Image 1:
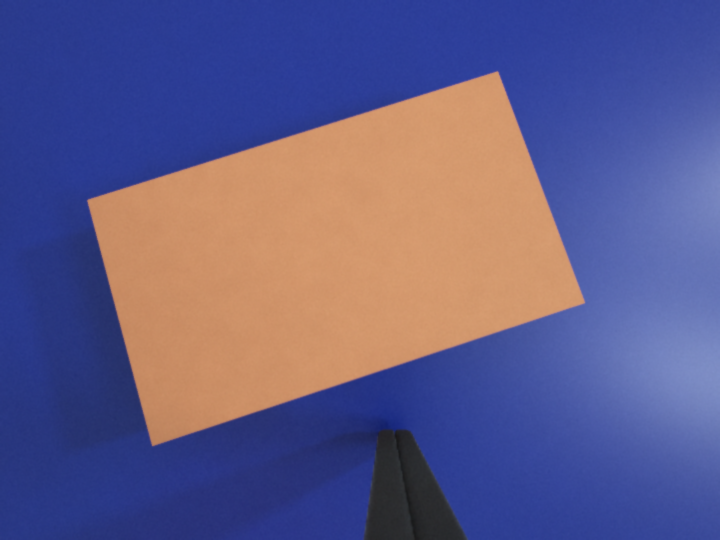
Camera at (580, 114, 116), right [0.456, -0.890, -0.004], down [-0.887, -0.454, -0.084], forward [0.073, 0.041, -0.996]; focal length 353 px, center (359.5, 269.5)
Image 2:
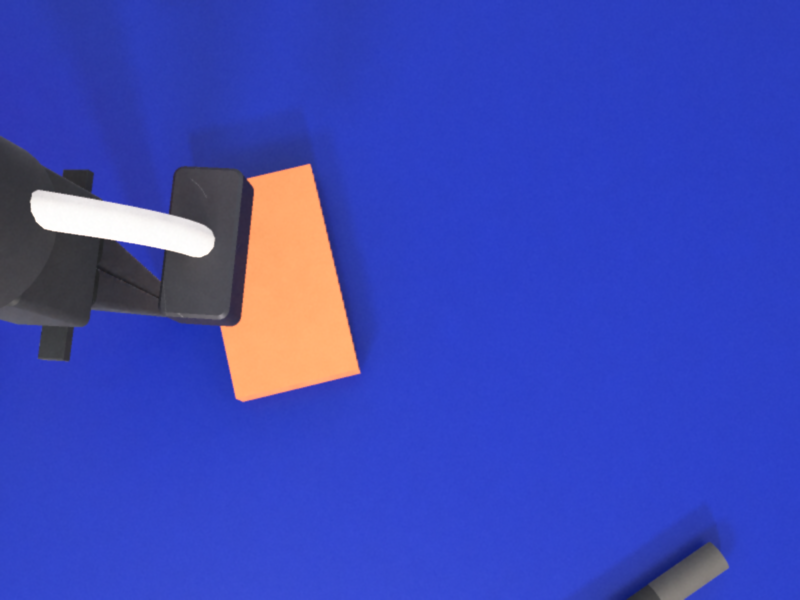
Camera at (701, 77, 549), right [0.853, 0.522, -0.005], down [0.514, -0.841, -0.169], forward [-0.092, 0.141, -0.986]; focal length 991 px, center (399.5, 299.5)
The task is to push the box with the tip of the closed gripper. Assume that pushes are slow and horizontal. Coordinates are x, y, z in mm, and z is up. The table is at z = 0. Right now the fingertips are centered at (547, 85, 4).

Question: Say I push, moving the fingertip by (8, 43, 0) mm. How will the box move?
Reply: It slides, and turns clockwise by about 15° (seen from above).
